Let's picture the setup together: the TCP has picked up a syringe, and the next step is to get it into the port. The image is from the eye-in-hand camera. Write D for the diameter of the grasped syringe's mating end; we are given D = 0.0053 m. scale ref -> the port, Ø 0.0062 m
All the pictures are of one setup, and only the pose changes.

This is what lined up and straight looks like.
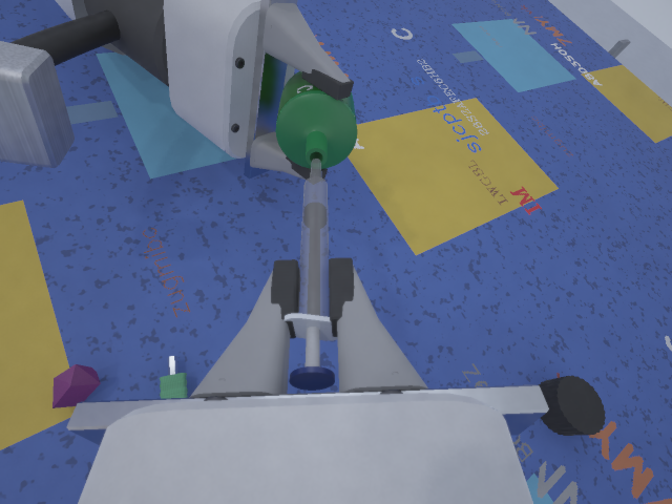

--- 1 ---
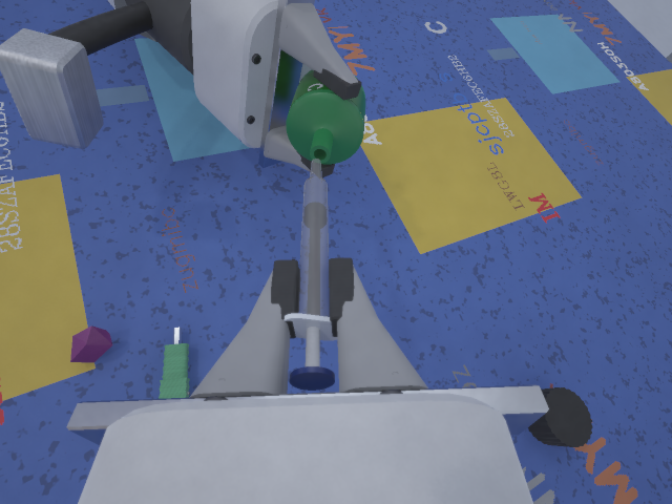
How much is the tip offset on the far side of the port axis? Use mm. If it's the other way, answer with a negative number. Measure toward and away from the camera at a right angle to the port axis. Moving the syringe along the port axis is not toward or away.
-3.5
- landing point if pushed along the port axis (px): [319, 148]

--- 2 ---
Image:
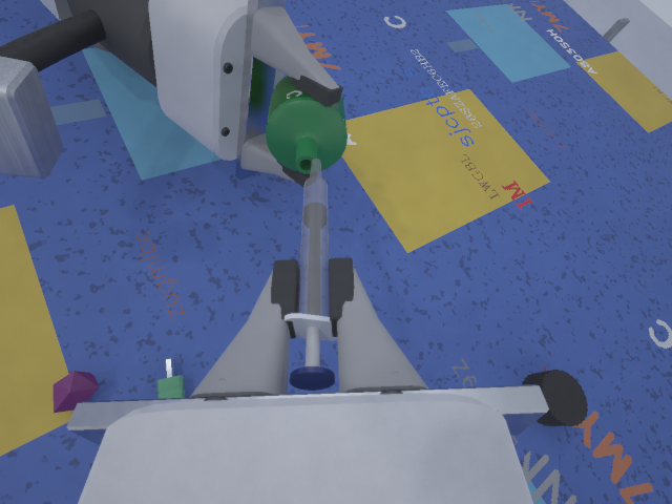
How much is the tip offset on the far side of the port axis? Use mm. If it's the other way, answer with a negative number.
-3.2
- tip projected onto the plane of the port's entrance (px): [316, 159]

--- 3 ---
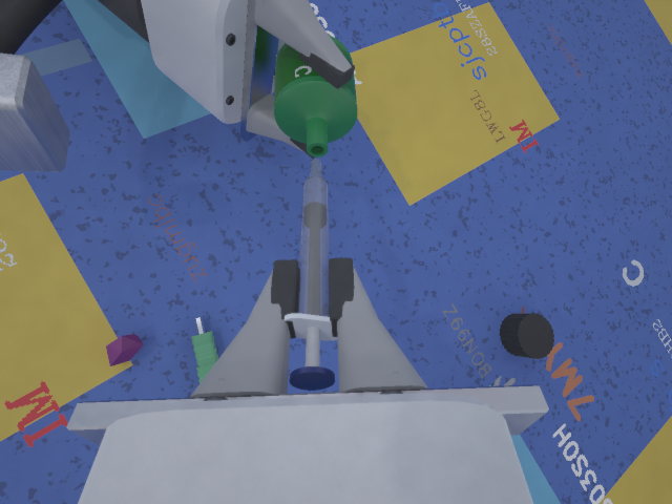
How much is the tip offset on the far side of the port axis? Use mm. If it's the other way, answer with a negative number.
-1.7
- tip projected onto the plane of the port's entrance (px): [315, 147]
